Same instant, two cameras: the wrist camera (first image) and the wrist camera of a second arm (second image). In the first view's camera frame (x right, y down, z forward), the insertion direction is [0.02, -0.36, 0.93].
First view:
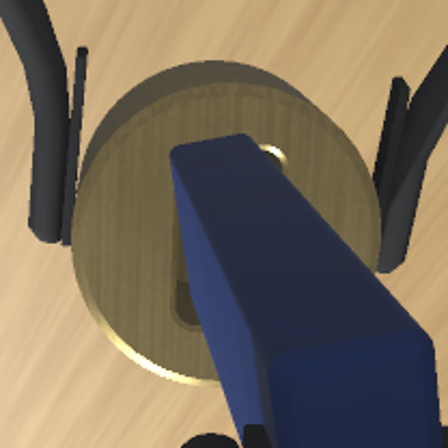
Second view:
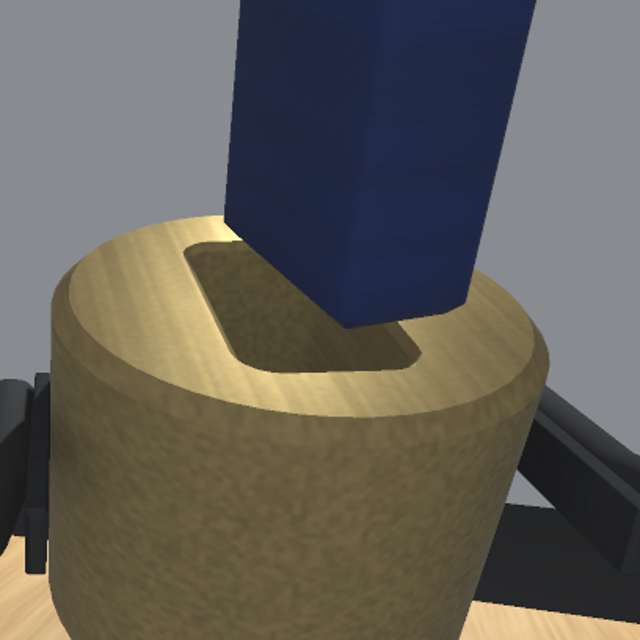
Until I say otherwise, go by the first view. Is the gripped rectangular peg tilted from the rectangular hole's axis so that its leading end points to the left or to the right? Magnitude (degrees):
left, 2 deg

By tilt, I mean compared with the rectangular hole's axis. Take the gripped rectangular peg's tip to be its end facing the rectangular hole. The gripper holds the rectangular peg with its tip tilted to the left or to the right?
The tip is tilted to the left.

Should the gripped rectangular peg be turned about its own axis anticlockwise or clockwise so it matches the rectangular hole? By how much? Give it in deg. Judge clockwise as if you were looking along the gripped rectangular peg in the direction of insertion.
clockwise, 11 deg

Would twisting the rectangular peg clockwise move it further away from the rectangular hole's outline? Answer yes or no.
No

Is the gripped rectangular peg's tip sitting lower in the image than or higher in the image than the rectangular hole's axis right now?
higher

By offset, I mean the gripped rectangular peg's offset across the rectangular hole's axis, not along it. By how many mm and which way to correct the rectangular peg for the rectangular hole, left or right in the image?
2 mm right
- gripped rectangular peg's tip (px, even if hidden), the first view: [220, 219]
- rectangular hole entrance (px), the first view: [228, 241]
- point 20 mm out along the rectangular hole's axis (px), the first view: [241, 277]
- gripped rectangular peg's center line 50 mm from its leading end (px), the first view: [276, 323]
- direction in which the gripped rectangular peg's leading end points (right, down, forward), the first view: [-0.02, -0.36, 0.93]
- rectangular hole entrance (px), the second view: [290, 297]
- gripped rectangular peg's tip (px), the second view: [331, 269]
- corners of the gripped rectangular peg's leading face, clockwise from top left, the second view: [234, 233], [320, 222], [447, 313], [344, 329]
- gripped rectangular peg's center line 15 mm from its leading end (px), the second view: [357, 87]
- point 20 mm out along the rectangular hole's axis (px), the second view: [326, 68]
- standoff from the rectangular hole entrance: 4 mm
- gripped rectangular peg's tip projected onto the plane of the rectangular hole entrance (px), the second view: [322, 317]
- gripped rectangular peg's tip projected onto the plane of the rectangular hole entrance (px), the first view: [217, 212]

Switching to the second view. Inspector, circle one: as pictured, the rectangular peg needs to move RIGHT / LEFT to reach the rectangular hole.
Left

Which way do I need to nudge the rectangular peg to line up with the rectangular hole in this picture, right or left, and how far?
Left, 3 mm
